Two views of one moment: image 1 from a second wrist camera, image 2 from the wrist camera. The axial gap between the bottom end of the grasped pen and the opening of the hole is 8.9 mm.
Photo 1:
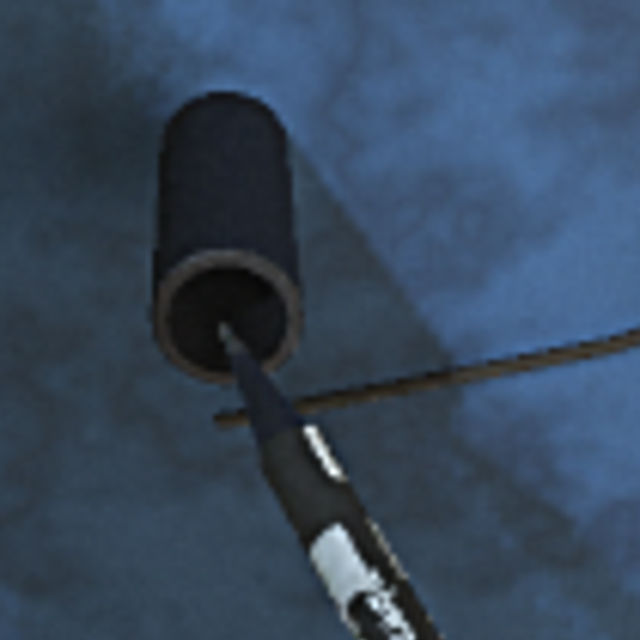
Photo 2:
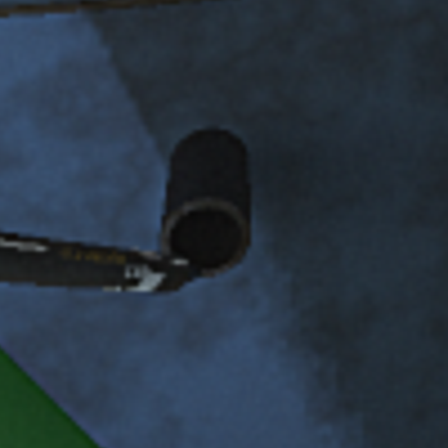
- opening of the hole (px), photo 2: (204, 239)
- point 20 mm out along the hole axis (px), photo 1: (229, 412)
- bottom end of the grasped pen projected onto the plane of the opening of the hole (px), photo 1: (222, 288)
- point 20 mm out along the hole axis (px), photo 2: (202, 278)
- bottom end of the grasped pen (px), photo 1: (222, 326)

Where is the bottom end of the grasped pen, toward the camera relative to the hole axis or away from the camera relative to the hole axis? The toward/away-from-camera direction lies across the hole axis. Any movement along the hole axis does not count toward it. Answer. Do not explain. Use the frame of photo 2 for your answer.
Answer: away

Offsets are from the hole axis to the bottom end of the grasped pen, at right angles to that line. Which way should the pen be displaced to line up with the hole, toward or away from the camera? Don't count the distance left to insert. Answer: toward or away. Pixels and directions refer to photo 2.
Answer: toward
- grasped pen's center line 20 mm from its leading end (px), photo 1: (299, 465)
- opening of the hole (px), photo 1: (227, 320)

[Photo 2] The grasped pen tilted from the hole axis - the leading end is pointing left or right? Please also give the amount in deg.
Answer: right, 19.0°

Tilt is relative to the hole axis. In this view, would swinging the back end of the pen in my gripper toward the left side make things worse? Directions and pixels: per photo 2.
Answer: Yes
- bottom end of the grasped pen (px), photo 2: (202, 275)

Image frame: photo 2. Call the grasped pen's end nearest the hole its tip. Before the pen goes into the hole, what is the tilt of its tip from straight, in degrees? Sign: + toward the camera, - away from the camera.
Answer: -24.8°
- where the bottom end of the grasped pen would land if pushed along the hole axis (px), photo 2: (203, 258)
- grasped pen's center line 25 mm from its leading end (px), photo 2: (154, 272)

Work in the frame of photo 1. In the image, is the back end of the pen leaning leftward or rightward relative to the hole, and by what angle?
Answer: Rightward, 22.1°

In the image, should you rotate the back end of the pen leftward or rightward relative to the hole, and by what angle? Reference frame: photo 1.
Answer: Leftward, 22.1°

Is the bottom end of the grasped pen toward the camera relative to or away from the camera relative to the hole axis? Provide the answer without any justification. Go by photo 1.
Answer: toward

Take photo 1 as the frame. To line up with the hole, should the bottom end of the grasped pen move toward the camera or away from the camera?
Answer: away
